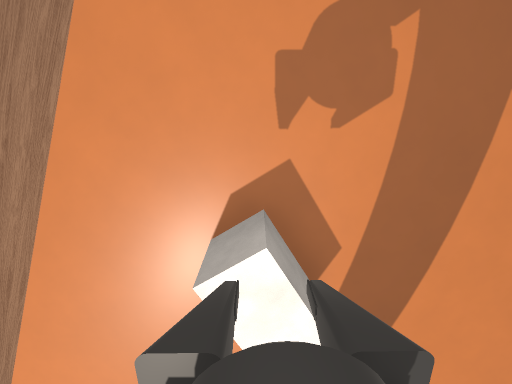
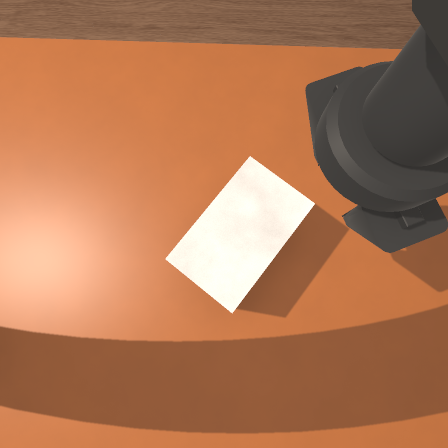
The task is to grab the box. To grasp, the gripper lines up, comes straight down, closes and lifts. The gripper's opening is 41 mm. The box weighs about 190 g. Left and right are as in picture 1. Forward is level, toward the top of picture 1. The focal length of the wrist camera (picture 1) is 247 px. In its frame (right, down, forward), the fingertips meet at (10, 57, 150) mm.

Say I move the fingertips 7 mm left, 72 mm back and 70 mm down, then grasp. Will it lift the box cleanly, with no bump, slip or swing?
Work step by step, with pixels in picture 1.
Open fingertips: (238, 303) and (280, 303)
Their height above the table: 66 mm
Way in: a finger hits the box at (235, 316).
Answer: No

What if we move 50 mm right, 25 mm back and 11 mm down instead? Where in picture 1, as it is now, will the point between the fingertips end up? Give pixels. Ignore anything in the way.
(344, 307)

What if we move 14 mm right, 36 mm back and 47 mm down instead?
(285, 286)

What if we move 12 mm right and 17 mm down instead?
(289, 269)

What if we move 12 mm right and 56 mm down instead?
(283, 242)
